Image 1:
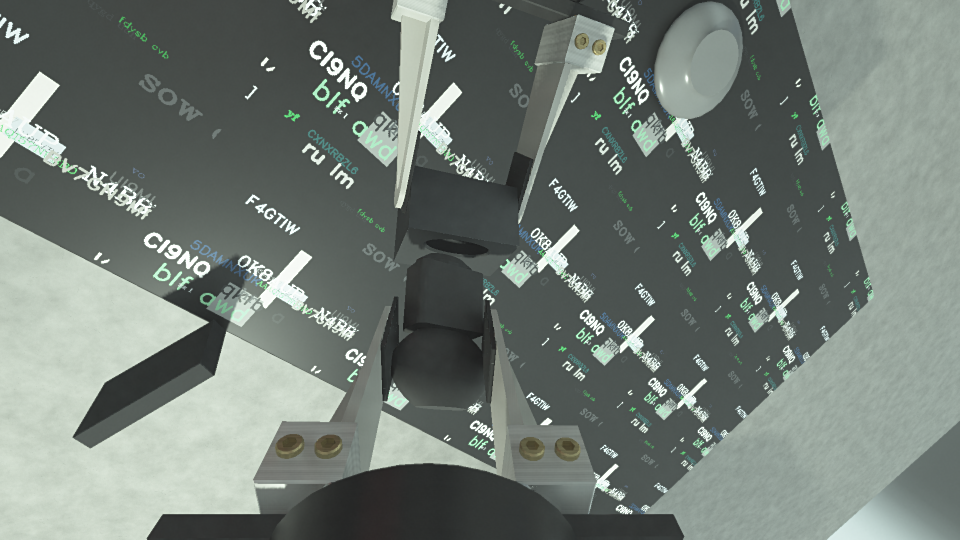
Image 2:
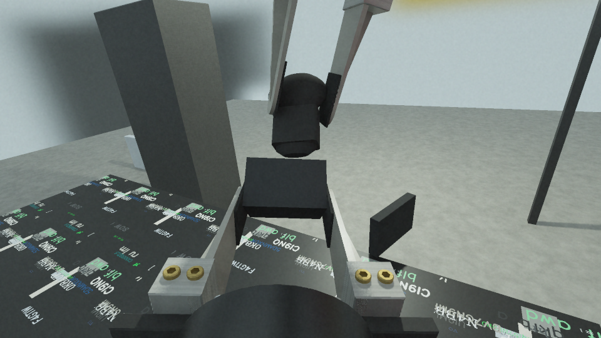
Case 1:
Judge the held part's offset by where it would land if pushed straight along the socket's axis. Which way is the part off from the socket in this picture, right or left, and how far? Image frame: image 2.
Right, 5.4 mm
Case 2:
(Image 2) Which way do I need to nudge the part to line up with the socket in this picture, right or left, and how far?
Left, 5.4 mm
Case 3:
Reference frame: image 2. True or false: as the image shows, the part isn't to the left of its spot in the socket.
True
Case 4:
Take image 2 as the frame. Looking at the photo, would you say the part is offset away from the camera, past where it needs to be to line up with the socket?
No
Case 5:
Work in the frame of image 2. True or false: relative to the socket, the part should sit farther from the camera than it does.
True
